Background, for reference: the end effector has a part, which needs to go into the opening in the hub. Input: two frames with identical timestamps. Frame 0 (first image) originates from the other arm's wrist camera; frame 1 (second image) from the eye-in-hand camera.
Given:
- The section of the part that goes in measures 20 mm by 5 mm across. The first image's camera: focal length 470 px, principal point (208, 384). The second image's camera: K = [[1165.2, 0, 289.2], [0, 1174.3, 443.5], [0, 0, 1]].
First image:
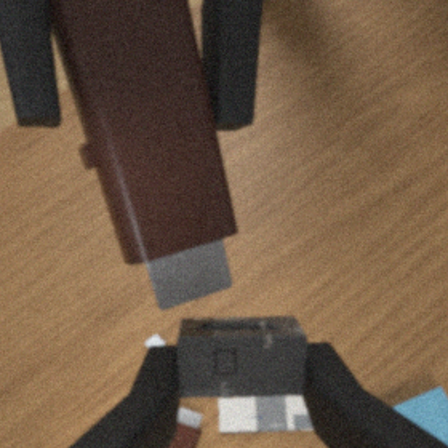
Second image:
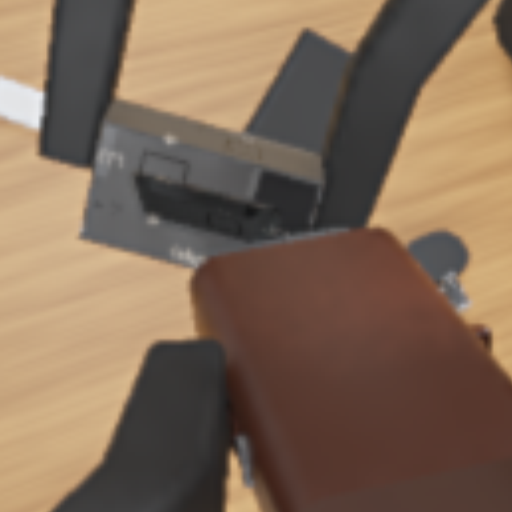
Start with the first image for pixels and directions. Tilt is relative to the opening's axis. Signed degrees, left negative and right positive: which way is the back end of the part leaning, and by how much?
-13°
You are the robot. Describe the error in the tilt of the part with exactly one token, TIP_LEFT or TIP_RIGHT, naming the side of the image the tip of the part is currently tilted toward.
TIP_RIGHT
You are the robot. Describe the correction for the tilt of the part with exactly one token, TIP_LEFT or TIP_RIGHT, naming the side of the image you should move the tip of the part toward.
TIP_LEFT
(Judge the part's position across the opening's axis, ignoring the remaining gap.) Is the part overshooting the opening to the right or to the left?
left
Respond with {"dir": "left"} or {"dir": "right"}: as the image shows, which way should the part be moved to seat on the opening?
{"dir": "right"}
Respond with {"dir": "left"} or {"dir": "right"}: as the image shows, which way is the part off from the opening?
{"dir": "left"}
